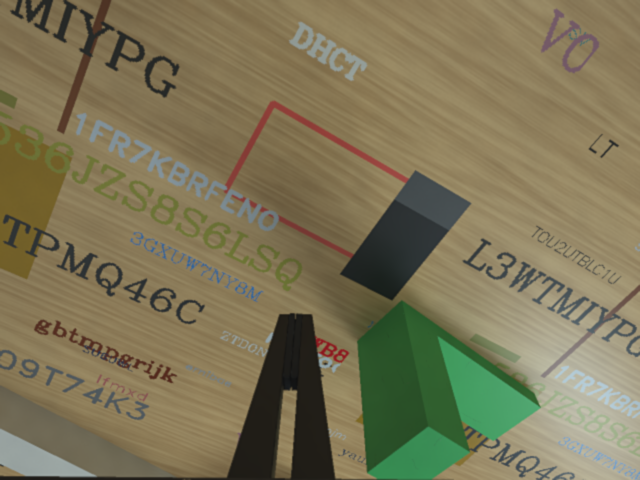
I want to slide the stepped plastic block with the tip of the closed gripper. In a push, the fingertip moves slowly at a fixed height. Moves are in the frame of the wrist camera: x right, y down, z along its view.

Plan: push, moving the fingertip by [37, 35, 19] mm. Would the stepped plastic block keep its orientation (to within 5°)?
Yes
